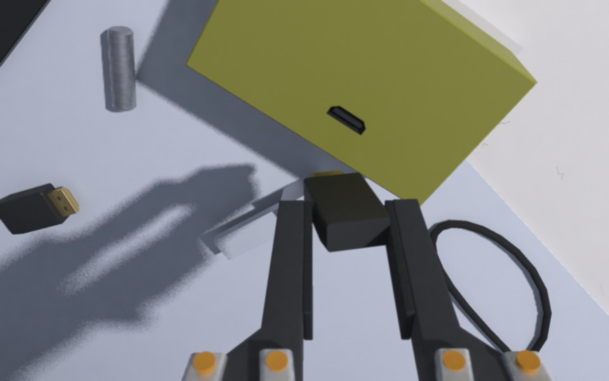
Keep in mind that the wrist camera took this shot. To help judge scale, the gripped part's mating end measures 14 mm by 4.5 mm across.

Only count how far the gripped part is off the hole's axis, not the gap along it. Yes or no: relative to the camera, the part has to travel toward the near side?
Yes
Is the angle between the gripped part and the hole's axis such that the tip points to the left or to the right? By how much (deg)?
16.4° left
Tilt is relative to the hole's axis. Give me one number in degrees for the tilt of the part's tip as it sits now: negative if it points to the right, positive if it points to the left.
+16.4°
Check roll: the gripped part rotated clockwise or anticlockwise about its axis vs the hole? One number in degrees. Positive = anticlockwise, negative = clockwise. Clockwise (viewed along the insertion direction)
33.5
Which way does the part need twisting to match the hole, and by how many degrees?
Clockwise, 33.5°
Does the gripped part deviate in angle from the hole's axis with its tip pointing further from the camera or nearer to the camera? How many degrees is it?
7.1° further
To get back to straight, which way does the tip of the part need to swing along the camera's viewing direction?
Toward the camera
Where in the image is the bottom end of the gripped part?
[326, 177]
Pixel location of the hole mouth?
[347, 119]
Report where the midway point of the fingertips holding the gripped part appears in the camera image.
[347, 213]
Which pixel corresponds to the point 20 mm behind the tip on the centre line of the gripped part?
[340, 202]
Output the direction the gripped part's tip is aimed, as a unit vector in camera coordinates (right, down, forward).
[-0.18, -0.42, 0.89]
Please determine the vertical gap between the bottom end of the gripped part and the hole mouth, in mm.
7
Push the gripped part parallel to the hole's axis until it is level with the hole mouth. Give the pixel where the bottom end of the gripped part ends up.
[327, 167]
